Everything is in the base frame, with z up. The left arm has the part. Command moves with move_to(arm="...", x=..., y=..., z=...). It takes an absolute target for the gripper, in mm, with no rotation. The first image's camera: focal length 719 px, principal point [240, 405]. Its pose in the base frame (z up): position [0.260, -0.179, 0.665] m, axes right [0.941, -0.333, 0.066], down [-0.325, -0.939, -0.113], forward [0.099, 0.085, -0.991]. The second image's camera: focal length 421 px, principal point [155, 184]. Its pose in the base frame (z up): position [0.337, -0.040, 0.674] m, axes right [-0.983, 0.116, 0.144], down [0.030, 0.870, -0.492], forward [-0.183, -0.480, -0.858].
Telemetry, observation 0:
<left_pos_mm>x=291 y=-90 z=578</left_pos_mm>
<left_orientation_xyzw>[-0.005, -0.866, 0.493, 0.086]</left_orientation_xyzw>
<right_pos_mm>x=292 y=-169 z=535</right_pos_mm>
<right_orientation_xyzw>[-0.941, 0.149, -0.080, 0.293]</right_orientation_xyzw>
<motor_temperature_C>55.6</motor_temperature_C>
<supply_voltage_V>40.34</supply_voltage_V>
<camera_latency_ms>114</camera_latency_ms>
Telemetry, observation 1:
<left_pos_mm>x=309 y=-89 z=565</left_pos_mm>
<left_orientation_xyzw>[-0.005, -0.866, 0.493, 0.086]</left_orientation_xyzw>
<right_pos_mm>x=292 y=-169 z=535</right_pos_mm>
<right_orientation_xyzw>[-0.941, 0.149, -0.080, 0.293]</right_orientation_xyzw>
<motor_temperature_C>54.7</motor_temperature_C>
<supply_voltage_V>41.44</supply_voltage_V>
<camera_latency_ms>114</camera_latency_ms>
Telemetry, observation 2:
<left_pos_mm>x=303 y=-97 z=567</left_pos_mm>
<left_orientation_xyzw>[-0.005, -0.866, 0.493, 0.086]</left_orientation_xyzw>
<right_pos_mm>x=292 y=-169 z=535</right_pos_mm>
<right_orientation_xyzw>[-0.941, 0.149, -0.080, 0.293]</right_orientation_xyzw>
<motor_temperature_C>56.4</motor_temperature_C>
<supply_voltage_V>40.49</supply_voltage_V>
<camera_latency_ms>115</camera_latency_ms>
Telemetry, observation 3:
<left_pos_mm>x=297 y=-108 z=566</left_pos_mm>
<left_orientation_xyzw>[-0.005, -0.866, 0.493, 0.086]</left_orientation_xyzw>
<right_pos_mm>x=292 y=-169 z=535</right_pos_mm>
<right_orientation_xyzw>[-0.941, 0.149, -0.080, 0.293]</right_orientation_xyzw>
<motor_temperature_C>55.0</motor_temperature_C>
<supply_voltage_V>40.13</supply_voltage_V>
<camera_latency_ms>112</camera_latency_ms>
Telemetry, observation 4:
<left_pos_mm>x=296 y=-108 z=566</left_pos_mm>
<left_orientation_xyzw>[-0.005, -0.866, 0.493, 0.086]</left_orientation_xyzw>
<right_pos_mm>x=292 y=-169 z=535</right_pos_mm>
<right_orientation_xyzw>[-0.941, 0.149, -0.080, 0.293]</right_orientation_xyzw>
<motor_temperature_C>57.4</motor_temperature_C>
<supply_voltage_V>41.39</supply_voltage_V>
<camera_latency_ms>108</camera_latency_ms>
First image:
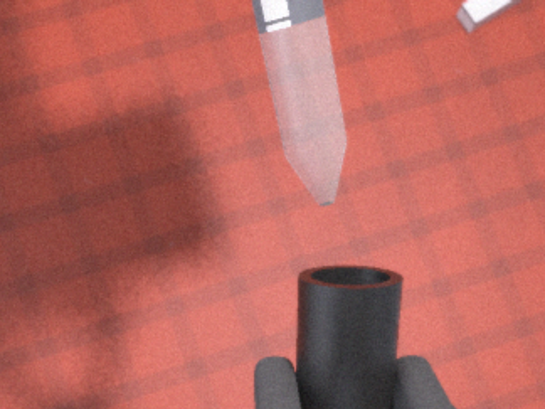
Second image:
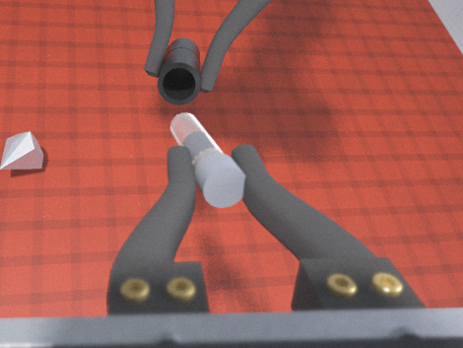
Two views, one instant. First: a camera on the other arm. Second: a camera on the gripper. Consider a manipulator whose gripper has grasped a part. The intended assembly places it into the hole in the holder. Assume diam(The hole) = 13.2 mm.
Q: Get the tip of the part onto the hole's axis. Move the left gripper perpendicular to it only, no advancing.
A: move_to(arm="left", x=297, y=-113, z=575)

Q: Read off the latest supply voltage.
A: 41.39 V

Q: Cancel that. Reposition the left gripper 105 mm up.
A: move_to(arm="left", x=296, y=-108, z=671)
